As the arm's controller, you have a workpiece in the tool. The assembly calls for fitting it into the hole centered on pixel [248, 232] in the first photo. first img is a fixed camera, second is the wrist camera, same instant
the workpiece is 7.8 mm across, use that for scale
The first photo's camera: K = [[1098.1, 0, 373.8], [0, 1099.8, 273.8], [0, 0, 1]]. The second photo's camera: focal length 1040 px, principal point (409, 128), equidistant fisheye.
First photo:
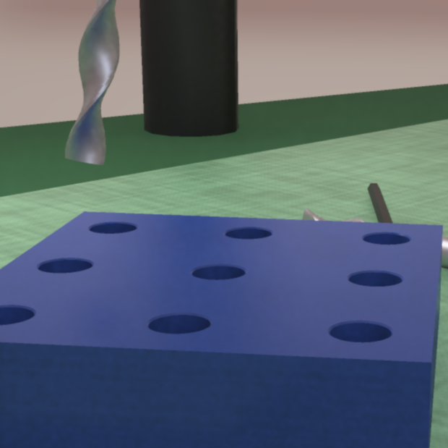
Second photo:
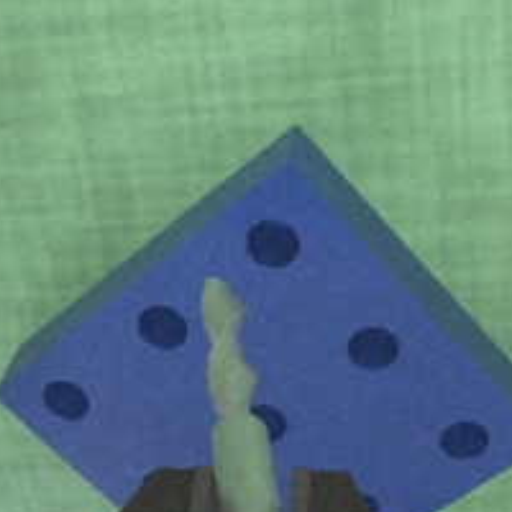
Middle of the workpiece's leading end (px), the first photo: (84, 161)
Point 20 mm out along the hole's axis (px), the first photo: (247, 136)
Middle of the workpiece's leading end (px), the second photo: (223, 292)
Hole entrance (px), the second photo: (373, 349)
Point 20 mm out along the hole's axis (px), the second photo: (372, 410)
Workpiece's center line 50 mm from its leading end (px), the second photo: (246, 490)
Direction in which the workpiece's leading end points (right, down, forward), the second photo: [-0.21, -0.38, 0.90]
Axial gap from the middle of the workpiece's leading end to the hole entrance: 15.1 mm
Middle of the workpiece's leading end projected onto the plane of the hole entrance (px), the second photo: (234, 252)
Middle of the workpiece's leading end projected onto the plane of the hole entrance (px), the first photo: (88, 234)
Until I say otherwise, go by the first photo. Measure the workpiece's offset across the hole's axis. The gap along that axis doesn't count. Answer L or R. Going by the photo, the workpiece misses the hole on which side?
L
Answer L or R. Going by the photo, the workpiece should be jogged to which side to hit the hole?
R
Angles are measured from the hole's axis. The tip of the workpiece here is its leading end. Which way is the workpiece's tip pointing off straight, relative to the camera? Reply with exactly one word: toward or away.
toward
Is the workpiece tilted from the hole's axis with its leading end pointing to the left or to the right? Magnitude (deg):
Left, 10 deg
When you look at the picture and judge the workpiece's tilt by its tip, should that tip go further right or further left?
The tip should go further right.
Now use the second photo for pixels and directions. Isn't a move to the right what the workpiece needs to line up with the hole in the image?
Yes
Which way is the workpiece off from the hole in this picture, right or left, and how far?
Left, 28.0 mm
